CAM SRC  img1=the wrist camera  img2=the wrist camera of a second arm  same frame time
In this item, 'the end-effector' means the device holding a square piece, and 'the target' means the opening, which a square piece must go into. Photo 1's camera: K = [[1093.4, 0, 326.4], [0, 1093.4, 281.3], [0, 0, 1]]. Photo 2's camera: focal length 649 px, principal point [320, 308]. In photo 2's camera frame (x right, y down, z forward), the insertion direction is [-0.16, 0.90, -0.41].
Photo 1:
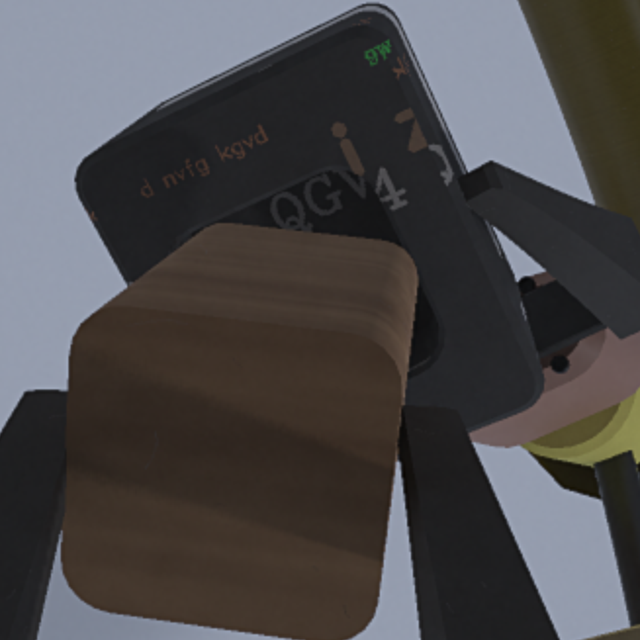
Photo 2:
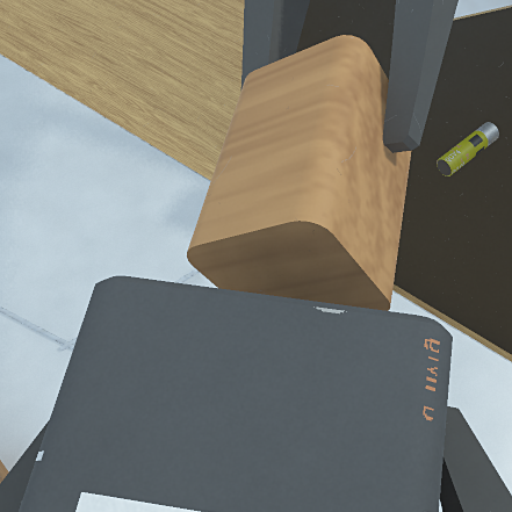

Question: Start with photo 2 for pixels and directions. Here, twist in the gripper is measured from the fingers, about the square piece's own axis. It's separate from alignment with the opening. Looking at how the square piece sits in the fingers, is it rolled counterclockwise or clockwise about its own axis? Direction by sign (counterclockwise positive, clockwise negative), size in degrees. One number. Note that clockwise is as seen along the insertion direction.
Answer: -2

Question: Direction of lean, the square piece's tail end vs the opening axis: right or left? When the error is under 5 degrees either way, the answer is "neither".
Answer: neither

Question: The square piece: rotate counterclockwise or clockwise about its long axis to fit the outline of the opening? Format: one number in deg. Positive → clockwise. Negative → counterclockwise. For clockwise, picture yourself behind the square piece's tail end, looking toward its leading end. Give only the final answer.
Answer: -31

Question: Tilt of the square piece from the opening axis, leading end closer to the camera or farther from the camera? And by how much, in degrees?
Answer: 6 degrees closer

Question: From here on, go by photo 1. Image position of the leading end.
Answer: [295, 343]

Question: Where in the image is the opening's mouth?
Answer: [305, 302]

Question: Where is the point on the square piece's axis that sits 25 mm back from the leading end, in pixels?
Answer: [271, 389]

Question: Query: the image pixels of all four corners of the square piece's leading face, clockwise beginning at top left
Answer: [190, 218], [422, 244], [396, 465], [176, 436]

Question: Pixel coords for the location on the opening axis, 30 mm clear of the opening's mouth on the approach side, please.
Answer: [288, 364]

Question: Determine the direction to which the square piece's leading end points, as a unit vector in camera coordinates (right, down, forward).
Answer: [0.11, -0.21, 0.97]

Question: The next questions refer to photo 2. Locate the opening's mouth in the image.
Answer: [274, 363]

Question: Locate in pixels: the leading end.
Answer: [289, 282]

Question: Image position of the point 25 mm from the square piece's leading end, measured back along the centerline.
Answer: [308, 201]

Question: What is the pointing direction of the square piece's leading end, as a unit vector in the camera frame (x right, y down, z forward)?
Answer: [-0.17, 0.85, -0.50]

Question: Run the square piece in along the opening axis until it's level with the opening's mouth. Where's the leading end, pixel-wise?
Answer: [273, 362]

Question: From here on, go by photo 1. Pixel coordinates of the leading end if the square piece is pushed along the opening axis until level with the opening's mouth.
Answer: [305, 304]
